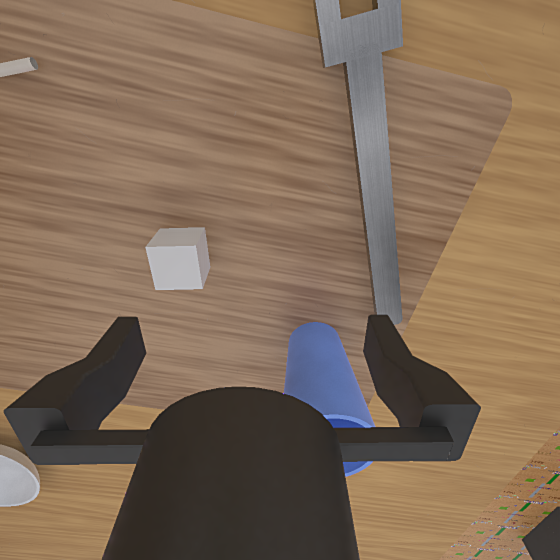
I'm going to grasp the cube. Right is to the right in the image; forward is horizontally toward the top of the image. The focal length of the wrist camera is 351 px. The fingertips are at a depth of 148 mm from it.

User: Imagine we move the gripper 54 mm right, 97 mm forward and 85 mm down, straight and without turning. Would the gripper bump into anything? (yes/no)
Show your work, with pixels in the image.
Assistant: Path of the gripper's tip: (254, 335) to (364, 72)
Height above the table: 134 mm to 48 mm
Nothing is in the way.
Answer: no
